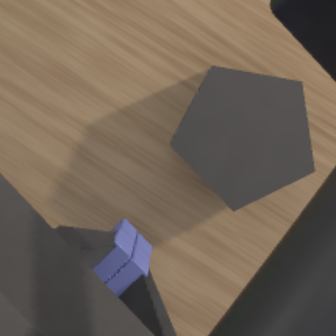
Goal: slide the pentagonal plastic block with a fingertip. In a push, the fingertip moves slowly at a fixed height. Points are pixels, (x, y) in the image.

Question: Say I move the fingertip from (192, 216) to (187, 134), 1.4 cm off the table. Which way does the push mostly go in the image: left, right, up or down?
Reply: up

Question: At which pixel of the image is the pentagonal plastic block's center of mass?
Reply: (242, 133)

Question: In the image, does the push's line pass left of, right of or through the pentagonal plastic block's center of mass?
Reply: Left of it

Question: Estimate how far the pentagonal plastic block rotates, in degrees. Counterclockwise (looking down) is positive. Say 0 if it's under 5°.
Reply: -17
